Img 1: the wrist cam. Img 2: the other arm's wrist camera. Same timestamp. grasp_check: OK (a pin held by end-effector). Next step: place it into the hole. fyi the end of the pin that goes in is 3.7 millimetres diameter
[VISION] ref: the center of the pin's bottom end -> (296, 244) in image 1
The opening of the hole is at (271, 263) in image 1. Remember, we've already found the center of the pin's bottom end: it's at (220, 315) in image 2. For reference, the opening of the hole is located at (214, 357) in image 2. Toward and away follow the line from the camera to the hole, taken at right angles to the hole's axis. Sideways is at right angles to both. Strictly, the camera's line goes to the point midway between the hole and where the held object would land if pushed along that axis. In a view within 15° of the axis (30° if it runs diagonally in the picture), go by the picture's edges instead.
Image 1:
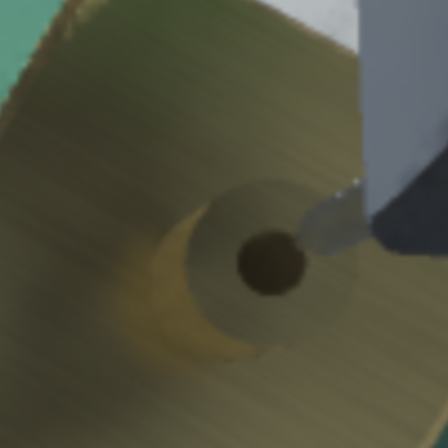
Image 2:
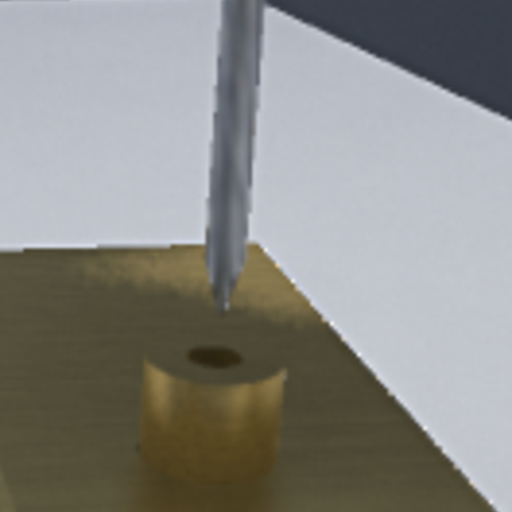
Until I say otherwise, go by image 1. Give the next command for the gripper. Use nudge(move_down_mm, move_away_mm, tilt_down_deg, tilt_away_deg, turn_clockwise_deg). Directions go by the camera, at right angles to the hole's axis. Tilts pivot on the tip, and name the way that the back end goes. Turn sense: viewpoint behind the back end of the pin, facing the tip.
nudge(0.4, -0.5, 0, 0, 0)
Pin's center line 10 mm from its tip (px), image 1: (353, 216)
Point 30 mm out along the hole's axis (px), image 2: (237, 42)
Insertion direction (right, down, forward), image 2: [-0.03, 0.95, 0.30]
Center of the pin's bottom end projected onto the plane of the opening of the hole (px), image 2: (217, 359)
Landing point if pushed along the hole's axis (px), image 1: (275, 255)
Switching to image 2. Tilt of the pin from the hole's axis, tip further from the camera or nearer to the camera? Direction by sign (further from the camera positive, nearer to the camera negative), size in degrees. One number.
0
